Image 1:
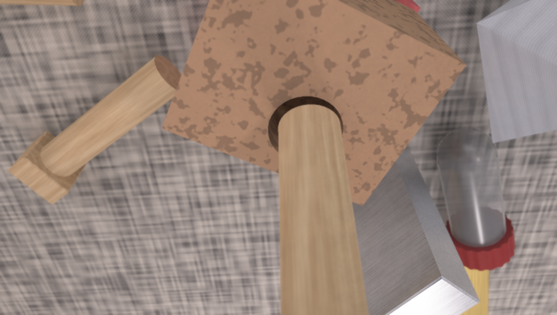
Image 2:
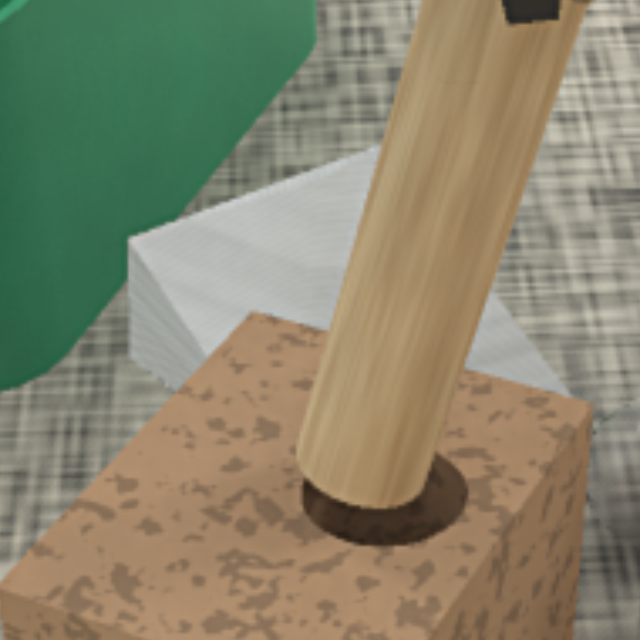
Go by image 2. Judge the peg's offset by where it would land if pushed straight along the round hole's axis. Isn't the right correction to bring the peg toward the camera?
Yes
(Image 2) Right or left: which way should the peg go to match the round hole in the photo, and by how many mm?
Right, 2.9 mm
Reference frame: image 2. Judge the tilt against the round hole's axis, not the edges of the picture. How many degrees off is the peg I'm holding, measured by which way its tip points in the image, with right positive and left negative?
-14.5°
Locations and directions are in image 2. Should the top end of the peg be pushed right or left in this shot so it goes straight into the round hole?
Left.
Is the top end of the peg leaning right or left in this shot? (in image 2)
Right.
